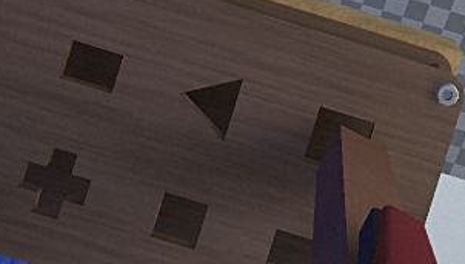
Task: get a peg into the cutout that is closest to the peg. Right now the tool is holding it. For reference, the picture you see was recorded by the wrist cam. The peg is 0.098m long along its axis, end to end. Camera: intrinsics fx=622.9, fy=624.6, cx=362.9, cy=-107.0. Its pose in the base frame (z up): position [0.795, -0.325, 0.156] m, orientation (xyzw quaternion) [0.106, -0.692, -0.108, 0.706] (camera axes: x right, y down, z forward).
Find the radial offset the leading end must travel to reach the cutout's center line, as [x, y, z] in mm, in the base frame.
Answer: [0.0, -2.2, -4.5]

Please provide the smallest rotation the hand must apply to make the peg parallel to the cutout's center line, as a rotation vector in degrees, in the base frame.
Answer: [0, 0, 5]

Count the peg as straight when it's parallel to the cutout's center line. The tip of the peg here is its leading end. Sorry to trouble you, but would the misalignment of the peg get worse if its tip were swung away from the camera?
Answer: Yes

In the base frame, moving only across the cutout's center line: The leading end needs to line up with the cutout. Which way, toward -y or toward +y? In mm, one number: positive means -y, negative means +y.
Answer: 2.2

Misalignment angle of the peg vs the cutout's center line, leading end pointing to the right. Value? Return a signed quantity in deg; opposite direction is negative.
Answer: -2

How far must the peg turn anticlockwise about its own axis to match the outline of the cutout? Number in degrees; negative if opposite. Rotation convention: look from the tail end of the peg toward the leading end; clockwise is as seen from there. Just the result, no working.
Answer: 10

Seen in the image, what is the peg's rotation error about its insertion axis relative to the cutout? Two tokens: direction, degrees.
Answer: clockwise 10

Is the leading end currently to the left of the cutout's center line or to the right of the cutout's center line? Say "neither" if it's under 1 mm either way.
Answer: right

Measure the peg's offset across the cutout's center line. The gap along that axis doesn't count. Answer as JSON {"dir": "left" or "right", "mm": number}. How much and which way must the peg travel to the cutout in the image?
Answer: {"dir": "left", "mm": 3.8}

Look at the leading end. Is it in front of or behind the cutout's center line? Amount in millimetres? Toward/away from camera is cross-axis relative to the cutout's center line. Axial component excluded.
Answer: behind, 3.3 mm

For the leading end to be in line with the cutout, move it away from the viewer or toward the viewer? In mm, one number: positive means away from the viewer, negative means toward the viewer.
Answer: -3.3
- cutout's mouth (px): (339, 142)
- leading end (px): (351, 160)
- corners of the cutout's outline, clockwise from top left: (320, 106), (375, 123), (358, 178), (302, 161)
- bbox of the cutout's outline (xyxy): [302, 106, 375, 178]
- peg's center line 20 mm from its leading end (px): (354, 187)
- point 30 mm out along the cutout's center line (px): (336, 191)
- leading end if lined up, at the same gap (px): (338, 148)
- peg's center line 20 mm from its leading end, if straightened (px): (351, 194)
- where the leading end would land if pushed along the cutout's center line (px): (351, 153)
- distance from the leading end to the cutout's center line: 5.0 mm
